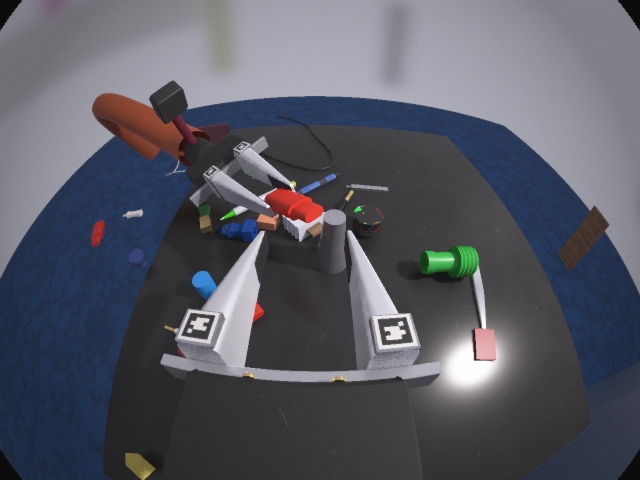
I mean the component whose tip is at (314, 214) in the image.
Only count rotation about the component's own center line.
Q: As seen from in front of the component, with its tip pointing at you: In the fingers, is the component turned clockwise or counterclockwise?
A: Clockwise
